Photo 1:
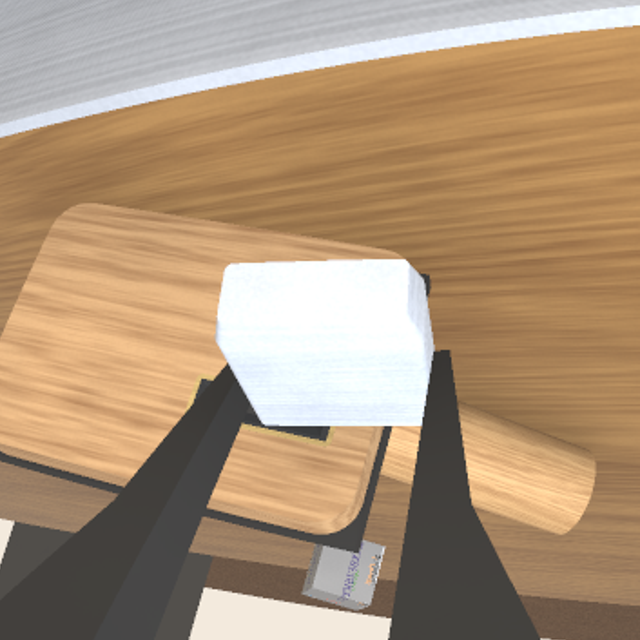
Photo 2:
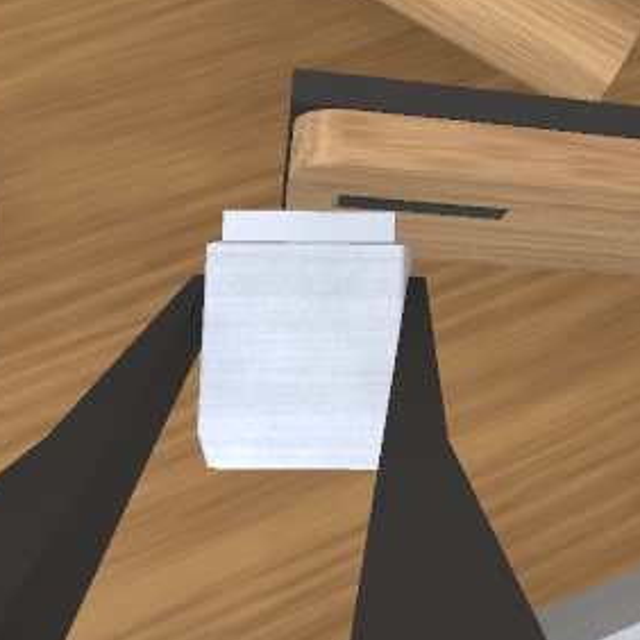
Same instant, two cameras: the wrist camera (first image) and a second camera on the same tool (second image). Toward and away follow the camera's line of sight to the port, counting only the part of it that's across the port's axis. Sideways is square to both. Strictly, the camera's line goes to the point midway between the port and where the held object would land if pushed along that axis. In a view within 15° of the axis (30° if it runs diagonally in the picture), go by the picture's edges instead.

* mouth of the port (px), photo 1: x=261, y=409
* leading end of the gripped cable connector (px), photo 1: x=353, y=409
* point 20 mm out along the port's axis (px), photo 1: x=238, y=368
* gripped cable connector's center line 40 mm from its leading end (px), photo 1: x=318, y=307
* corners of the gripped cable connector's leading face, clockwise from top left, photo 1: x=282, y=392, x=428, y=391, x=427, y=426, x=279, y=426
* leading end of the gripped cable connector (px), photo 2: x=312, y=215
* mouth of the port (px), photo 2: x=423, y=207
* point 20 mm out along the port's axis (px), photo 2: x=419, y=315
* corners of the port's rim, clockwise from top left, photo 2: x=340, y=194, x=510, y=209, x=499, y=219, x=336, y=206
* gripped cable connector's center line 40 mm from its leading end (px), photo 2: x=305, y=436
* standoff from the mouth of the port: 0.22 cm
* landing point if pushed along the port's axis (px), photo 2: x=313, y=203
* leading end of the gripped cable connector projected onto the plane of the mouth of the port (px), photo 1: x=355, y=413
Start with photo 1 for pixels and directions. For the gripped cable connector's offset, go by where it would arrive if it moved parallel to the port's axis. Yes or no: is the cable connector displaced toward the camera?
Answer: Yes
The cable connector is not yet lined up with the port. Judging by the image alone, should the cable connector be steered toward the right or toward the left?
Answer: Toward the left
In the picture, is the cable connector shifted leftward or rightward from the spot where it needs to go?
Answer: It's shifted rightward.
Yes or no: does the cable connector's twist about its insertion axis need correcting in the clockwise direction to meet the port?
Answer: Yes
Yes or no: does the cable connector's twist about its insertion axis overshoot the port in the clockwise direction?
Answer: No
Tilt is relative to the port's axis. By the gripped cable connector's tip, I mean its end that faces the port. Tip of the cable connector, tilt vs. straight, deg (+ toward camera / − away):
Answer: 2°
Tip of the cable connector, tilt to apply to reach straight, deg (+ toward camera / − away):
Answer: -2°
